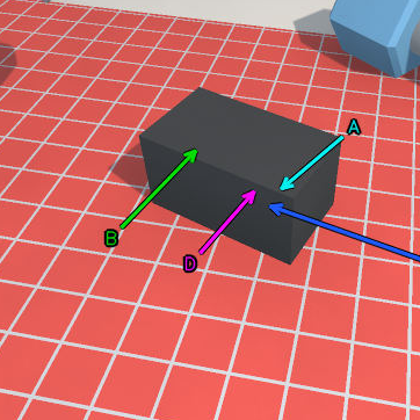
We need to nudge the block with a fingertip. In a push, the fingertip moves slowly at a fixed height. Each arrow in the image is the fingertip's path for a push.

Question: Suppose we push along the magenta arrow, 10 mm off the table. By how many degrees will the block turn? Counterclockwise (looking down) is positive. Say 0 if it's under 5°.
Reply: 26
